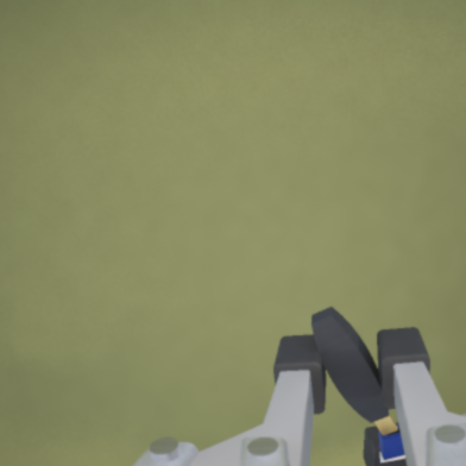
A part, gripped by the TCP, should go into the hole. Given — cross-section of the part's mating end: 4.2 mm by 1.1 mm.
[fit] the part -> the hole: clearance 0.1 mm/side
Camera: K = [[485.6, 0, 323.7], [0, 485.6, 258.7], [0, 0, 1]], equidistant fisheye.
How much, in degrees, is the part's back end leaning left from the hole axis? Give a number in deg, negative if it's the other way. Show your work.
Tip at [390, 431]
30 mm back along its center line: [334, 336]
If it were straight, that would be at [384, 326]
The difference has a component of 51.6 px left
At about 4.85 px/mm, that's 51.6 / 4.85 = 10.6 mm
Its back end leans asin(10.6 / 30) = 21° that way, so its tip points right
Answer: 21

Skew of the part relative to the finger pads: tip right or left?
Right

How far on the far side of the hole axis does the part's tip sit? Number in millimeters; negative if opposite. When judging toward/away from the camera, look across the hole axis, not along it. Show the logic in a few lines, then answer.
Tip at [390, 431], hole at [394, 431]
Gap along the axis ≈ 0.9 mm
Pushed straight in, it lands at [390, 434]
Its miss has a component of 2.6 px closer to the camera
Scale that way ≈ 2.88 px/mm
Offset = 2.6 / 2.88 = 0.9 mm
Answer: -0.9

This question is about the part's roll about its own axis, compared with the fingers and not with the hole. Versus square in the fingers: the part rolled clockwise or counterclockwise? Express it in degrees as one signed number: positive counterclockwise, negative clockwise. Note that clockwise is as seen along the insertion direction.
-1

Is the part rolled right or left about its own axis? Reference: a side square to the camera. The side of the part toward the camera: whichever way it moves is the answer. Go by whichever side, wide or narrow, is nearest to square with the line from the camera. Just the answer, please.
Left
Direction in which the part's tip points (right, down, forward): [0.45, 0.83, 0.33]
